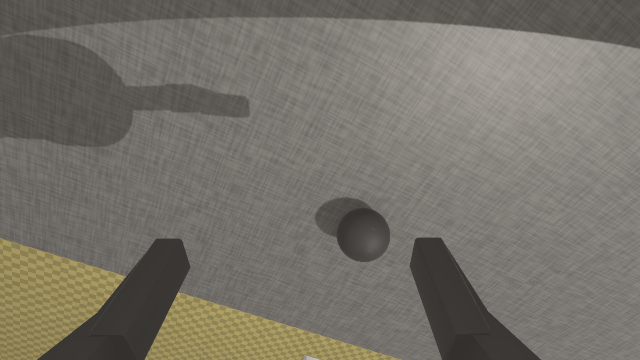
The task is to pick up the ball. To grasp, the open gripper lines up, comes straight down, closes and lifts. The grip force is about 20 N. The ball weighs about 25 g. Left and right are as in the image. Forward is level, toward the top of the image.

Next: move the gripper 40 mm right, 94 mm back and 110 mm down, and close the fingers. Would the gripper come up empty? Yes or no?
No

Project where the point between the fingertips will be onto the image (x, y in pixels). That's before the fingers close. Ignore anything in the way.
(361, 242)
